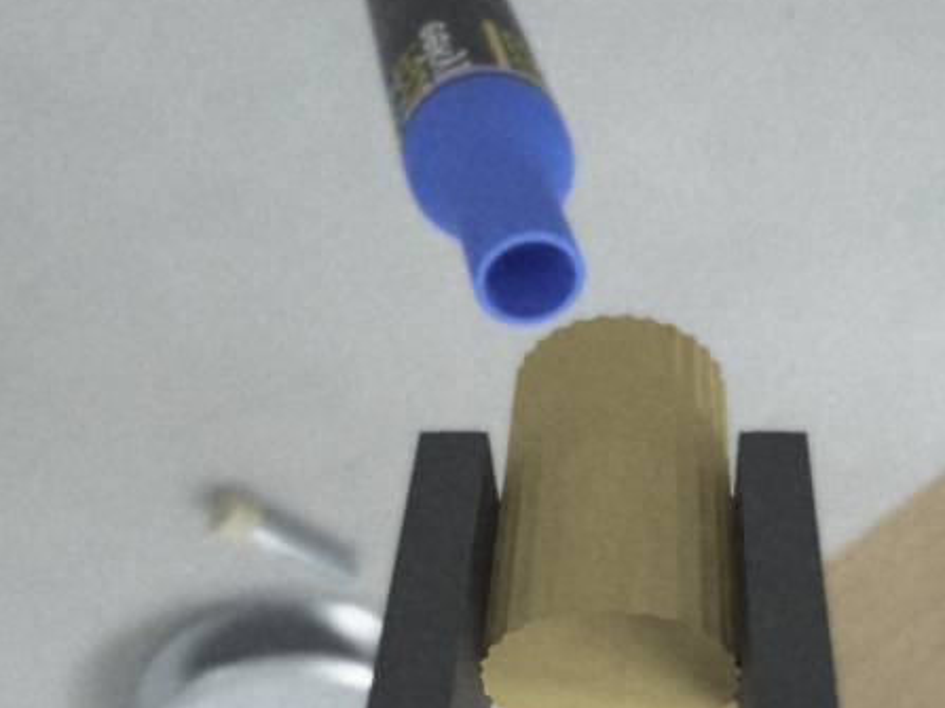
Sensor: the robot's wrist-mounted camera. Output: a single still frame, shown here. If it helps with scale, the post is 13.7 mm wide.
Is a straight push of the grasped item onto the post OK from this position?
Not yet. Tilt the grasped item's tail end 17 deg right, pivoting on its leading end. Move the grasped item 4.8 mm left and 10.3 mm away from the camera. Then slide it straight on.
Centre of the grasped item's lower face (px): [620, 392]
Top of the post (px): [530, 280]
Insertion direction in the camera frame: [-0.27, -0.65, 0.71]
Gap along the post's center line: 35.0 mm
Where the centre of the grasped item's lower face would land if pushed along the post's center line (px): [543, 196]
